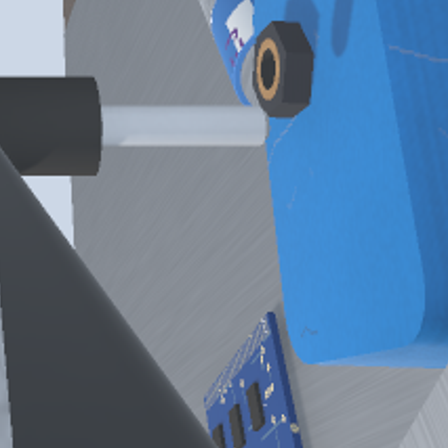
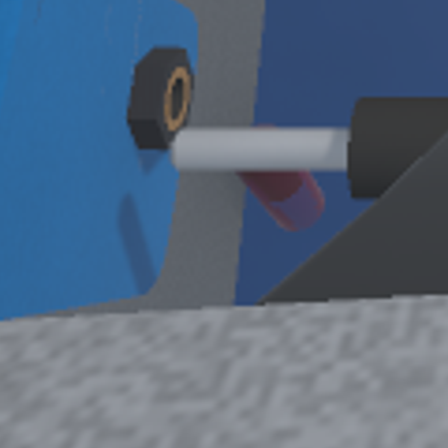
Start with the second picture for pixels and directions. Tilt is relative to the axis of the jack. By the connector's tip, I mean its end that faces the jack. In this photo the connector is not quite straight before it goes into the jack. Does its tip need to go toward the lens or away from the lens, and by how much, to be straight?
Toward the lens, 2°

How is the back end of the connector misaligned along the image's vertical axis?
Tilted up

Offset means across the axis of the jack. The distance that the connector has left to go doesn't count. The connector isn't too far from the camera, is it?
No, it isn't.

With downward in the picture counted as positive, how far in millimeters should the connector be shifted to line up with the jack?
-5.2 mm

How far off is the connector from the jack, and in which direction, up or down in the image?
5.2 mm down

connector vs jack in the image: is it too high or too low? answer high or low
low
